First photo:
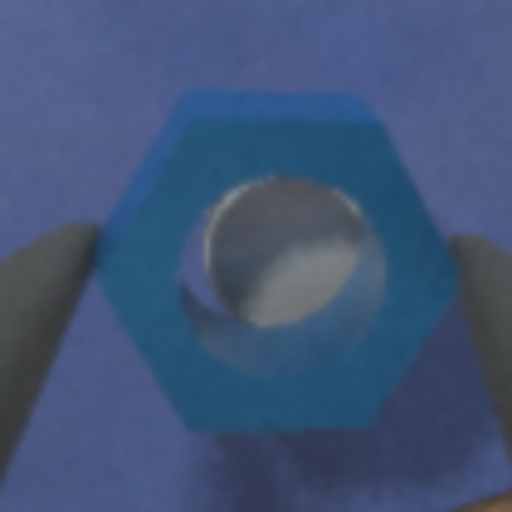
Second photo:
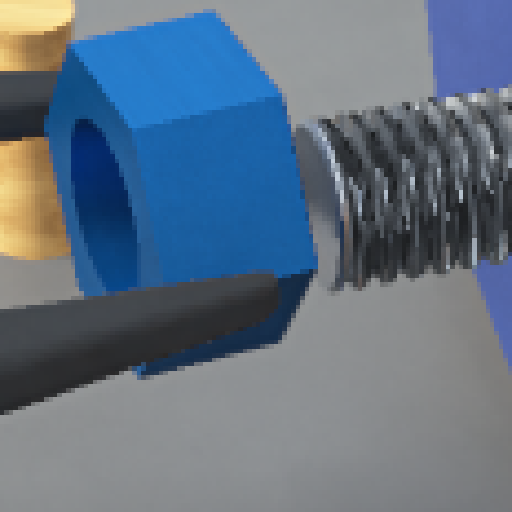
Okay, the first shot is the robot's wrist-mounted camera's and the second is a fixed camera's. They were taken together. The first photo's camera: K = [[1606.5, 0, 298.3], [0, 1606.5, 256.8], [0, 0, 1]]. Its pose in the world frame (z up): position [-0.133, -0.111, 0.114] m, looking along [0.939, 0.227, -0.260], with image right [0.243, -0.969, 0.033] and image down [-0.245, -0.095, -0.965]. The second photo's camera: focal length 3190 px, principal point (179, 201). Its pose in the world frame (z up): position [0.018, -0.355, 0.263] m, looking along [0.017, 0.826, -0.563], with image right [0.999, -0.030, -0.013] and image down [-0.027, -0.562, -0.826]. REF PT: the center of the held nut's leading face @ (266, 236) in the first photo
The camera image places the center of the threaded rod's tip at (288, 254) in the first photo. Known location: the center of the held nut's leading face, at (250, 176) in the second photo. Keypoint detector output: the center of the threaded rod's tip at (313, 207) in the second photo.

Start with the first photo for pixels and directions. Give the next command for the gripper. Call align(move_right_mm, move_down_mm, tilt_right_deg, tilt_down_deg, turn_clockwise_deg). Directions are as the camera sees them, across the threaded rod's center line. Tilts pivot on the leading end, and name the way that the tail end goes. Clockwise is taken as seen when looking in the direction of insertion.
align(2.3, 3.8, -6, 0, 0)

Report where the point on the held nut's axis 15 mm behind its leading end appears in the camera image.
(280, 274)

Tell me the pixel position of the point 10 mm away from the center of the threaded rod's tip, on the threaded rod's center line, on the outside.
(287, 278)

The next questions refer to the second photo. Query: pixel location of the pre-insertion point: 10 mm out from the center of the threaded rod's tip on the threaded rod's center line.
(225, 222)

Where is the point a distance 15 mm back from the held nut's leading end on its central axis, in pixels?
(121, 207)

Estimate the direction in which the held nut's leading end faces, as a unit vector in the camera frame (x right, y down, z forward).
[0.93, -0.23, 0.30]

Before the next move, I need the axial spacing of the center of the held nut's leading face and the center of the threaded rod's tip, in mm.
6.4 mm

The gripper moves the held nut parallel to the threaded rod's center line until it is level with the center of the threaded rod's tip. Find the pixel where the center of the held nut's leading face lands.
(306, 167)

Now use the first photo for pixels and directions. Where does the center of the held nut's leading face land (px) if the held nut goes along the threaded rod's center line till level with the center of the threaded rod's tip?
(267, 222)

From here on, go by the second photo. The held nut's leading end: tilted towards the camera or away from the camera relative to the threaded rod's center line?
away

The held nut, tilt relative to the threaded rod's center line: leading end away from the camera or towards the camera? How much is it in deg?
away, 5°
